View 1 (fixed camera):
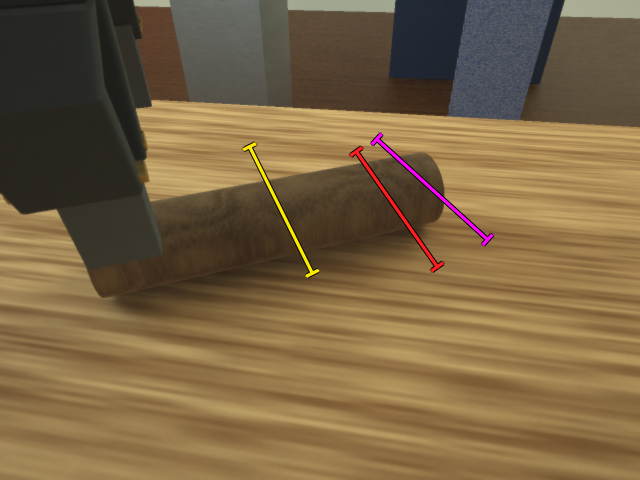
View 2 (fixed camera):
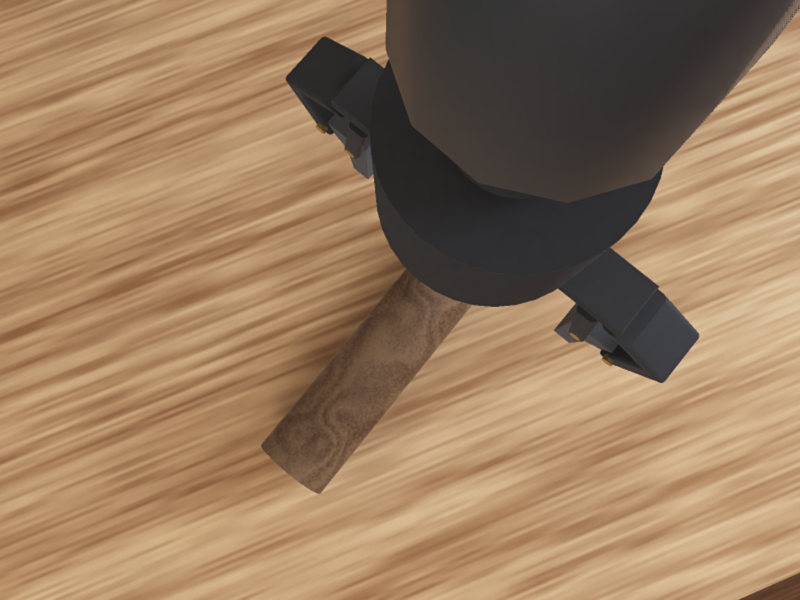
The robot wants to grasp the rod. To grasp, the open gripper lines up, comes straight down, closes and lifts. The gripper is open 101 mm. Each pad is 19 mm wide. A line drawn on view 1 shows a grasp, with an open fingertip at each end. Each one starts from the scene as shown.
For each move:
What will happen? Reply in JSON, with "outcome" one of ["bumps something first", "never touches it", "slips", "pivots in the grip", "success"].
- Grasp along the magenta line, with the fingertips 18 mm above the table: {"outcome": "success"}
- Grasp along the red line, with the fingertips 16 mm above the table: {"outcome": "success"}
